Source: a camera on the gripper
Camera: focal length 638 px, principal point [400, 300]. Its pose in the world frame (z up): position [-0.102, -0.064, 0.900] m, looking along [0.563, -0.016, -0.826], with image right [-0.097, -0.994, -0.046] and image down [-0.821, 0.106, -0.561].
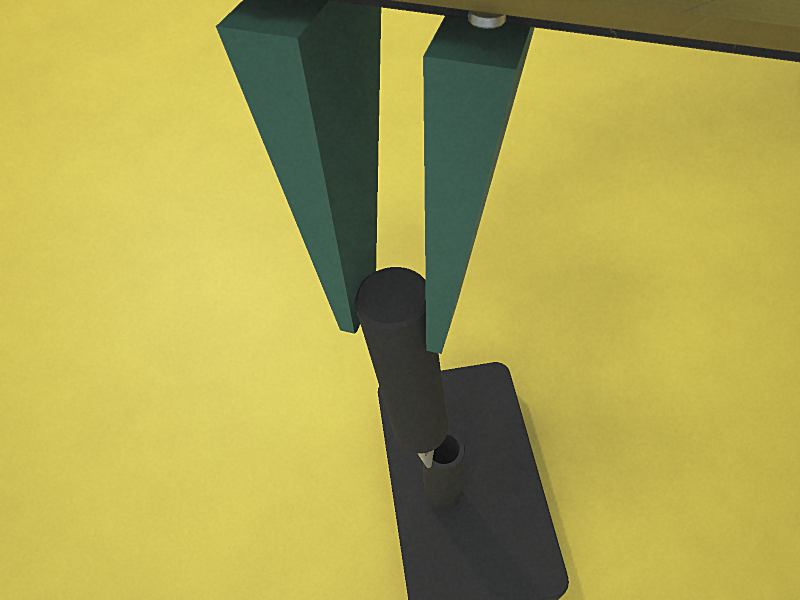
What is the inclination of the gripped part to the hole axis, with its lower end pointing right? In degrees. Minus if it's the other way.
4
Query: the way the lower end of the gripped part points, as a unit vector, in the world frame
[-0.03, -0.07, -1.00]
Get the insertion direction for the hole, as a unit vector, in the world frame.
[0.00, 0.00, -1.00]
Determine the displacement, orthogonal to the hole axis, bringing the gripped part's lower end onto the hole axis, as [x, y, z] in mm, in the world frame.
[8.2, -6.8, 0.0]
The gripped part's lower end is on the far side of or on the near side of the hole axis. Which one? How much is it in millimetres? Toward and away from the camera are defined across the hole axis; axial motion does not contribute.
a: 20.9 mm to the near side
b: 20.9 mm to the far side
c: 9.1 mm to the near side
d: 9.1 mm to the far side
c
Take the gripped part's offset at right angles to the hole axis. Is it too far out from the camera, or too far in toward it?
Too far in toward the camera, 9.1 mm.
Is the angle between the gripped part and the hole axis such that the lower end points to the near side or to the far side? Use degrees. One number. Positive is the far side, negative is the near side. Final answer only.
-1
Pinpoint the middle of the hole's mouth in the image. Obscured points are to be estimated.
[443, 448]
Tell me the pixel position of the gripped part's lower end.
[428, 465]
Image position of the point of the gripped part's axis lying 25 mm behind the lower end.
[422, 438]
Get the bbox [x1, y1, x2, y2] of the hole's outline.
[427, 433, 459, 464]
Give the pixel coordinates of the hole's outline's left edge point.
[427, 448]
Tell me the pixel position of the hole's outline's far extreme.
[443, 433]
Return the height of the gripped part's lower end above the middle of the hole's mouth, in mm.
6.6 mm
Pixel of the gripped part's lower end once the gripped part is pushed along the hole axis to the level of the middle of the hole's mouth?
[428, 471]
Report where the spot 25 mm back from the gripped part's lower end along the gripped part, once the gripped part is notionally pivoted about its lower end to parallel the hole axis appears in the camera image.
[428, 439]
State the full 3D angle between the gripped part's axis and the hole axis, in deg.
4 deg
